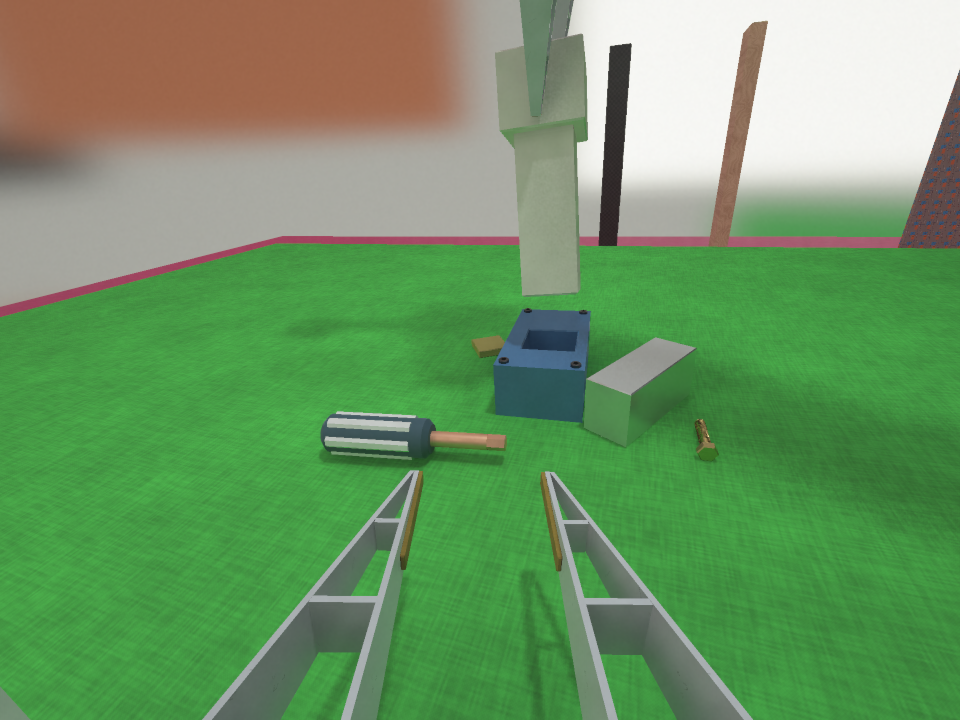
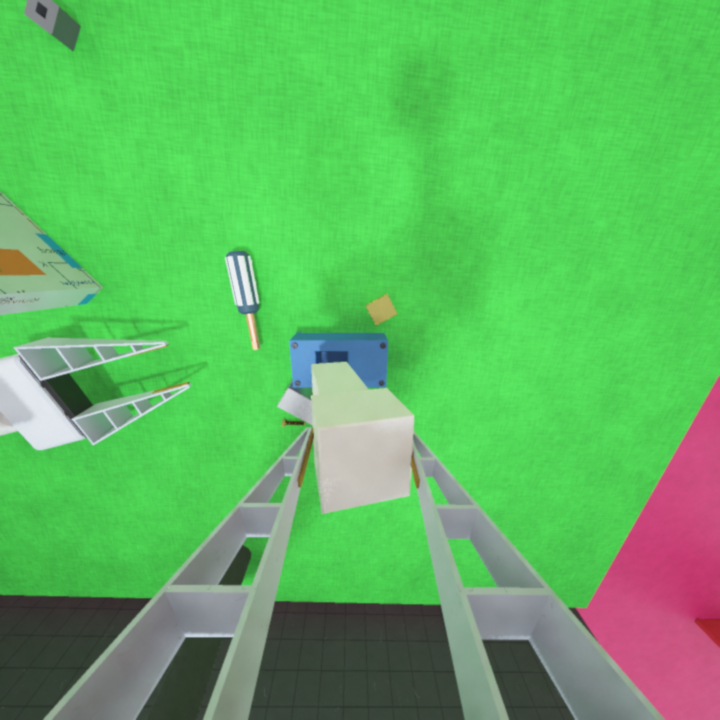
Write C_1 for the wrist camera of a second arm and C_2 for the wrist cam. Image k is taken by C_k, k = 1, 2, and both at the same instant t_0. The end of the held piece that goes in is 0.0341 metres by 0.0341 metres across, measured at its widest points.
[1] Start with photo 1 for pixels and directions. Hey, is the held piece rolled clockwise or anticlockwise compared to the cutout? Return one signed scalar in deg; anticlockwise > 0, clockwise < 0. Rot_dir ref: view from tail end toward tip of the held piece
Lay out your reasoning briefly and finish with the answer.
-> Across its tip, its midline runs from (528, 295) to (577, 292)
Matched to the cutout, that would run from (528, 295) to (577, 292)
So it's rolled about 0°
=> 0
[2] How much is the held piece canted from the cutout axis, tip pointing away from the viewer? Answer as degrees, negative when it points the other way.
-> -13
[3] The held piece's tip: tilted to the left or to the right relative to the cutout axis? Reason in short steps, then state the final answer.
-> Tip at (552, 293)
50 mm back along its center line: (549, 214)
If it were straight, that would be at (553, 213)
The difference has a component of 4.2 px to the left
At about 1.64 px/mm, that's 4.2 / 1.64 = 2.6 mm
Its tail end leans asin(2.6 / 50) = 3° that way, so its tip points to the right
=> right
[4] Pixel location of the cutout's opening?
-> (550, 339)
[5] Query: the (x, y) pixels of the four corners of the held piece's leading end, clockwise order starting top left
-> (524, 297), (532, 293), (578, 290), (575, 294)
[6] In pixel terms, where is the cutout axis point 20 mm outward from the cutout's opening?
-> (550, 311)
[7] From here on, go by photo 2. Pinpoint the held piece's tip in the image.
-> (329, 379)
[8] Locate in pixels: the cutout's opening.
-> (332, 366)
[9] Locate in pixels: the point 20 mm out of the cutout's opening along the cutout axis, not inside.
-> (330, 373)
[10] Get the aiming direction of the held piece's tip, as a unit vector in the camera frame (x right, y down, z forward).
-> [-0.25, -0.24, 0.94]
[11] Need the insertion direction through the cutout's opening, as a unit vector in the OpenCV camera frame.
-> [-0.03, -0.33, 0.95]
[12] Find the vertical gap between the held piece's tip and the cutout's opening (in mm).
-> 32.3
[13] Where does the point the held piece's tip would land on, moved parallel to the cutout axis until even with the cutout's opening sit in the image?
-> (332, 367)
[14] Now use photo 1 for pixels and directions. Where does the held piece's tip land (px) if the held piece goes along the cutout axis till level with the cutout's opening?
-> (552, 339)
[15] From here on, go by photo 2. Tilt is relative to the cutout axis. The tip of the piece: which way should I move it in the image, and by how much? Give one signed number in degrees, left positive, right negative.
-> -12°
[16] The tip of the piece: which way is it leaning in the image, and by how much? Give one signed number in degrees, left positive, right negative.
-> 12°
